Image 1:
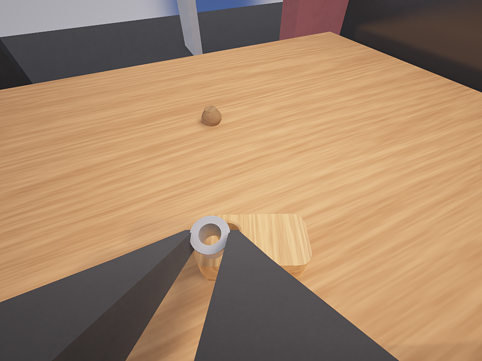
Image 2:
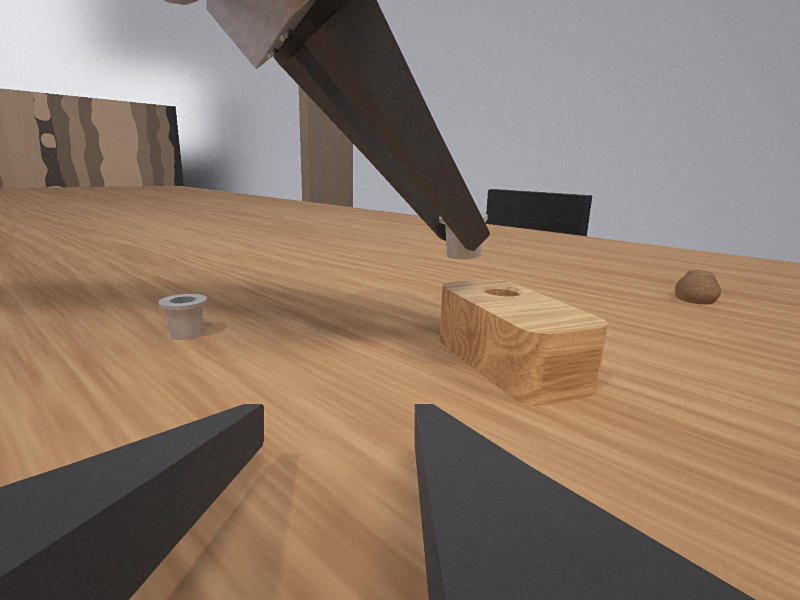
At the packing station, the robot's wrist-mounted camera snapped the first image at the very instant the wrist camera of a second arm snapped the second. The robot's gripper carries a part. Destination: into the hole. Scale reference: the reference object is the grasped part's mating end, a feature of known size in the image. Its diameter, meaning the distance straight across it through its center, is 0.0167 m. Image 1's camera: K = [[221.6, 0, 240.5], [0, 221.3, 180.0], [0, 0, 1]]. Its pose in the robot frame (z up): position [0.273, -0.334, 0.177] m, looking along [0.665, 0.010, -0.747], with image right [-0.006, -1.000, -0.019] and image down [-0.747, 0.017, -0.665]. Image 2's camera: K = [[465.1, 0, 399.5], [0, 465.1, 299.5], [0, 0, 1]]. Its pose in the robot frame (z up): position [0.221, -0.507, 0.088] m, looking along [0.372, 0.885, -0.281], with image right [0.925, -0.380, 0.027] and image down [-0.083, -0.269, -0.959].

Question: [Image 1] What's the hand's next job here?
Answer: Tilt the part's top 7° away from the camera, pivoting on its lower end. Shift the part 11 mm right and 16 mm away from the camera. Then guide it straight in.
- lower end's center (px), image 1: [213, 245]
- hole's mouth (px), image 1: [228, 232]
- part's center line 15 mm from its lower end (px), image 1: [210, 236]
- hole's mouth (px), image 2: [502, 290]
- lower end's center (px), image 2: [463, 255]
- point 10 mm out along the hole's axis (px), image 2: [503, 271]
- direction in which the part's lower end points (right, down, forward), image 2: [0.07, 0.94, 0.34]
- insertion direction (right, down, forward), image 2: [-0.03, 0.96, 0.28]
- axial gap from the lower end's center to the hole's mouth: 17 mm
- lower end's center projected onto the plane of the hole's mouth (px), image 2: [461, 289]
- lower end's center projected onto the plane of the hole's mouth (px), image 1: [216, 256]
